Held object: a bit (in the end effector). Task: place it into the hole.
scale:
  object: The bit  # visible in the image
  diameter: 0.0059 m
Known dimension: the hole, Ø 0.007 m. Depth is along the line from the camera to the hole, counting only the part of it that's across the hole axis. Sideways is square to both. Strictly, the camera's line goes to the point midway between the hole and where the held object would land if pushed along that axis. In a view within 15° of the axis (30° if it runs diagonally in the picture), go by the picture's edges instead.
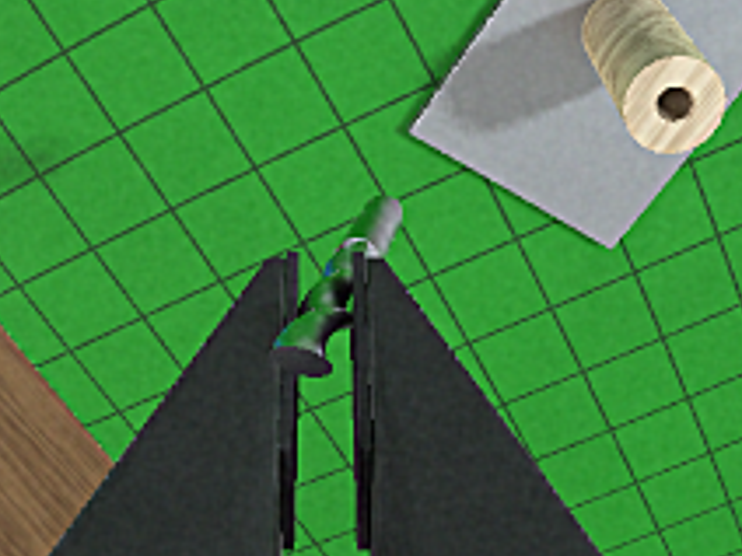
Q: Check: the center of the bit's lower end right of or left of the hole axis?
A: left
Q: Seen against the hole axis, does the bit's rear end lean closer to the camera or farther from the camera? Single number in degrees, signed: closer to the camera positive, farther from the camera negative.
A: 20
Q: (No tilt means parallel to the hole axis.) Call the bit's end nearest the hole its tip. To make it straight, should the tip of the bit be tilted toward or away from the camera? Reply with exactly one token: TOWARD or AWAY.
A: TOWARD
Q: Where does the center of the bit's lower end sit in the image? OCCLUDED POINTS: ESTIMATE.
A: x=383, y=214
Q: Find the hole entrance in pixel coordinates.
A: x=675, y=105
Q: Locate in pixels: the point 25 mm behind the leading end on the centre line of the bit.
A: x=362, y=252
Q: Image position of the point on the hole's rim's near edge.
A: x=670, y=89
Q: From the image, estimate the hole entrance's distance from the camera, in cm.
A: 21.2 cm
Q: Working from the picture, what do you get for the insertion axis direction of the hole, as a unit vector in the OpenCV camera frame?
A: [0.00, -0.55, 0.83]
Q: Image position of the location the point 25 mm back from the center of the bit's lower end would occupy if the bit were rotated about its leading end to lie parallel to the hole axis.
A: x=391, y=310
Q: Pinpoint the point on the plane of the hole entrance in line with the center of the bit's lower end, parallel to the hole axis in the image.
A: x=374, y=108
